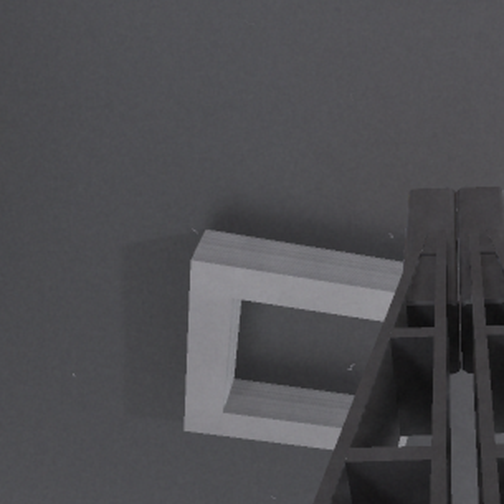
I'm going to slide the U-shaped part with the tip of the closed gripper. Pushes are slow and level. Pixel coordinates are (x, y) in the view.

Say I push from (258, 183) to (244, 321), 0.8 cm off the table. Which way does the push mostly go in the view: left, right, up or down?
down

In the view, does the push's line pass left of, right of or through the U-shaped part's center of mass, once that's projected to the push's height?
Left of it

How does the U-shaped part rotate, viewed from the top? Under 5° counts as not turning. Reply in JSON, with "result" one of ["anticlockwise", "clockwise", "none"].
{"result": "anticlockwise"}
